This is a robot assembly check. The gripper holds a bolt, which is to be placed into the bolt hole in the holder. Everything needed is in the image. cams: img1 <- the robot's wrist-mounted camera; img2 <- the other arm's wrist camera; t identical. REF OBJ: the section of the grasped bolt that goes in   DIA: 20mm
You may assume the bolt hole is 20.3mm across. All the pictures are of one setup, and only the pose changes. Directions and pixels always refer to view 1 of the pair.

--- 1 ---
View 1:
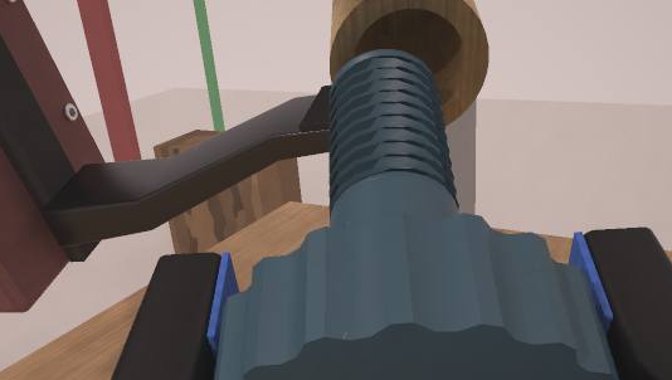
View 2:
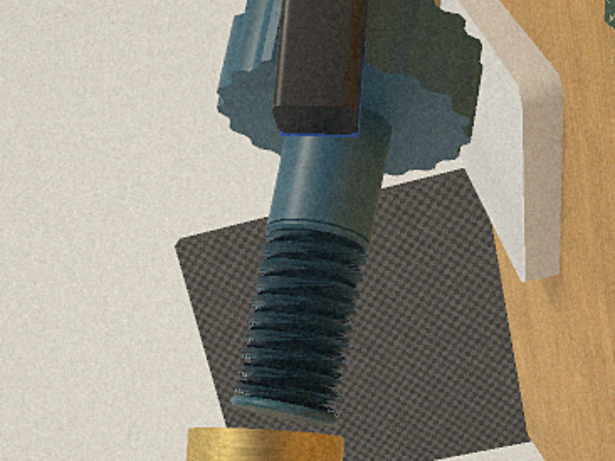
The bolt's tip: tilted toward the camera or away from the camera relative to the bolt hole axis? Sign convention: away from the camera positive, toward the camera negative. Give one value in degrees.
-9
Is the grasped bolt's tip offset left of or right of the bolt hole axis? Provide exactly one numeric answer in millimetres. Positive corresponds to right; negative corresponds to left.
-5
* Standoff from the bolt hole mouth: 3 mm

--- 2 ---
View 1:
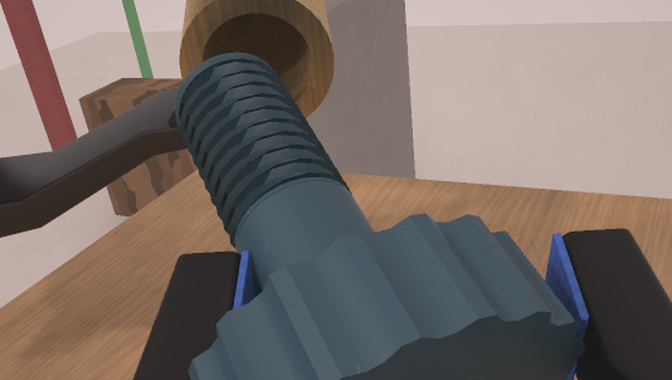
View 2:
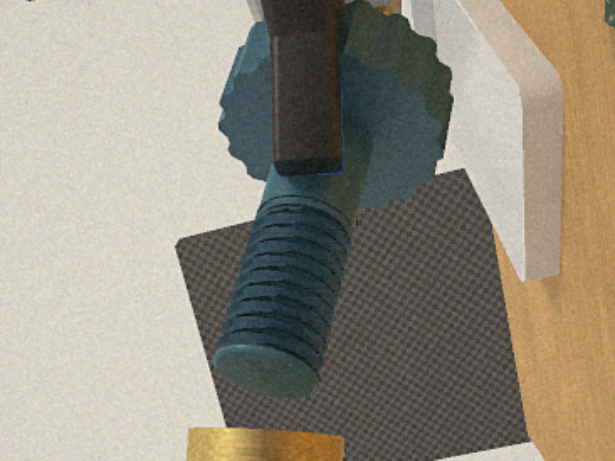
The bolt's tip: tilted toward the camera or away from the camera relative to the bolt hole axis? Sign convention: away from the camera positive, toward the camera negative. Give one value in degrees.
-5
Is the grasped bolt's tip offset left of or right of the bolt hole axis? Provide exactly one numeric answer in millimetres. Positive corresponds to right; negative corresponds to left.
-5
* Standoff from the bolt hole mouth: 10 mm

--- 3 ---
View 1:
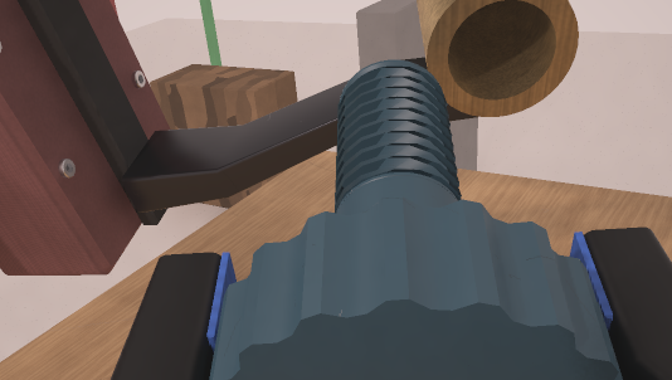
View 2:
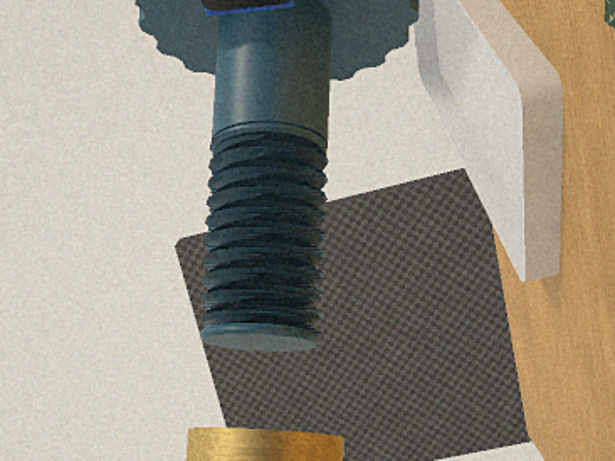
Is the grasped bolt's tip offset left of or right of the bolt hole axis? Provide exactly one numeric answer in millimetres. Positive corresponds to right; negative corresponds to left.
-22
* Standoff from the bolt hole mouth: 13 mm

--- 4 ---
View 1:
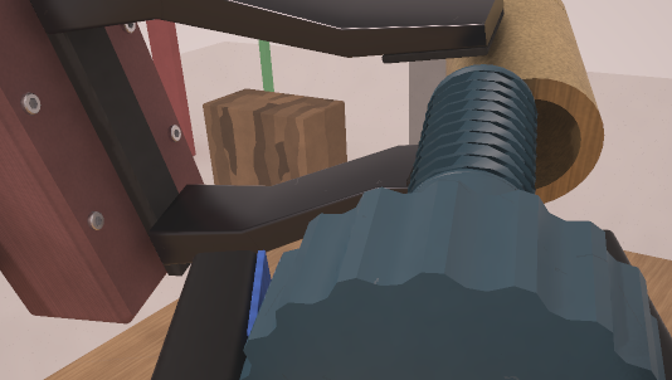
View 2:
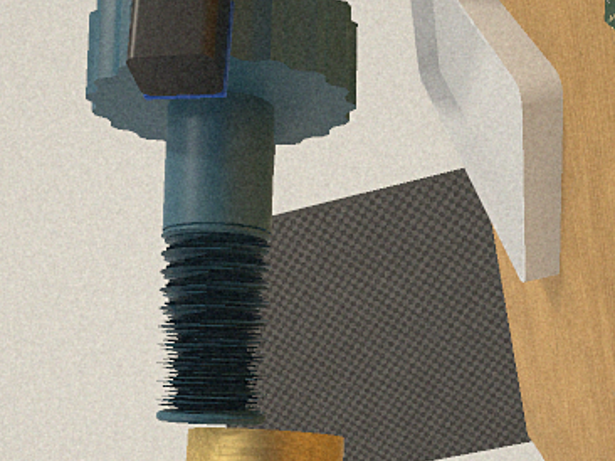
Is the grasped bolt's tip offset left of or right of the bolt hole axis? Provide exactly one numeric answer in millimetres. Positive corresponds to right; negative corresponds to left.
-7
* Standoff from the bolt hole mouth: 1 mm

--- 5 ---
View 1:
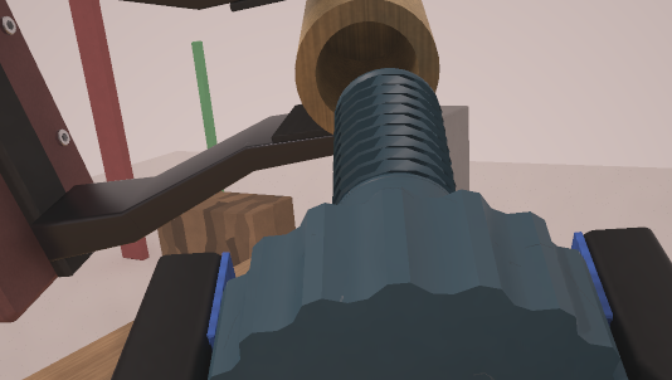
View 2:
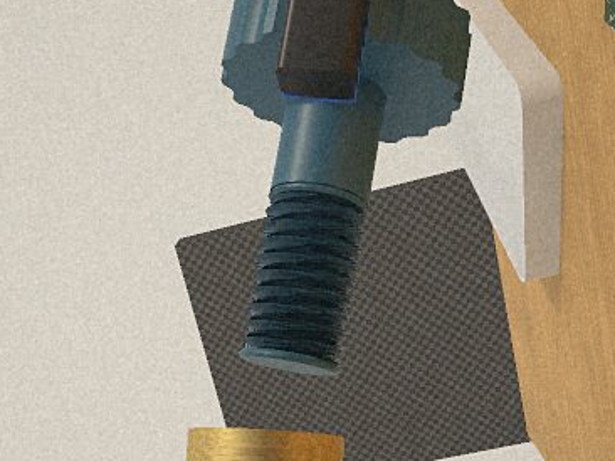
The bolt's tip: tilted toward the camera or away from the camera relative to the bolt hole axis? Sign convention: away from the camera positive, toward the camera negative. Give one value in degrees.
-8
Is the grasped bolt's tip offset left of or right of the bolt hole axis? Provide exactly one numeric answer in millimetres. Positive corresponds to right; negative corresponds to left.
3
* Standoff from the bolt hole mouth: 13 mm
